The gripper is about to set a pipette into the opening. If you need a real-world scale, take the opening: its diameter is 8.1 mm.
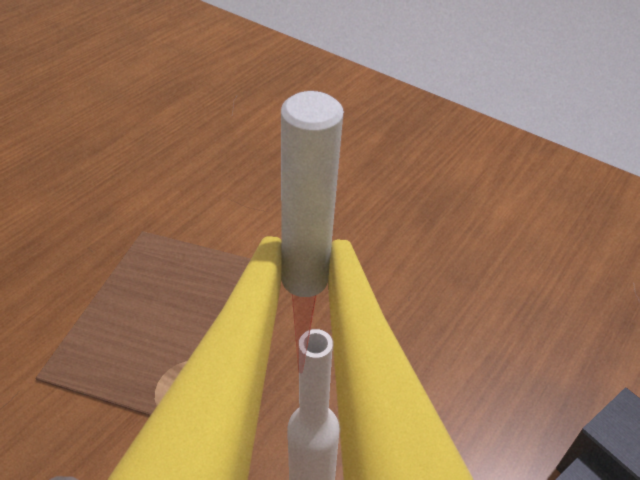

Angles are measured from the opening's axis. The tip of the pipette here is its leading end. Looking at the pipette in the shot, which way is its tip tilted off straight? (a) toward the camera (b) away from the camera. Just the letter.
b
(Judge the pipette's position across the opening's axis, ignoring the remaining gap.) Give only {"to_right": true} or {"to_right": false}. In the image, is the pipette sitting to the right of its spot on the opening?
{"to_right": false}
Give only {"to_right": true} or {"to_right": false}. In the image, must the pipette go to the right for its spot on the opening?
{"to_right": true}
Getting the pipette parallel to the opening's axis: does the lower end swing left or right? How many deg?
Right, 1°
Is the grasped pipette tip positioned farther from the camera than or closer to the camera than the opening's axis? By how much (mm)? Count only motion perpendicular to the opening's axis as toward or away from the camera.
Closer, 11.9 mm
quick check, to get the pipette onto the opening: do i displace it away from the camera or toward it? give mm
away from the camera, 11.9 mm
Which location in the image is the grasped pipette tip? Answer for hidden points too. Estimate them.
[300, 371]
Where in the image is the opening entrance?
[315, 343]
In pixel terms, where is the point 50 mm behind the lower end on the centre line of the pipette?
[305, 272]
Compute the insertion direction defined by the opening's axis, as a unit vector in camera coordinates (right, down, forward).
[-0.02, 0.69, 0.72]
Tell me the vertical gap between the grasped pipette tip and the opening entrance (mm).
1.6 mm
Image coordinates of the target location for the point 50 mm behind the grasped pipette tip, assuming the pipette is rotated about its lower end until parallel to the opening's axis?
[300, 267]
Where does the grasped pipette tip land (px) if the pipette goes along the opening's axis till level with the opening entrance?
[300, 374]
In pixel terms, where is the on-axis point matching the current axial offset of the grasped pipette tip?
[315, 340]
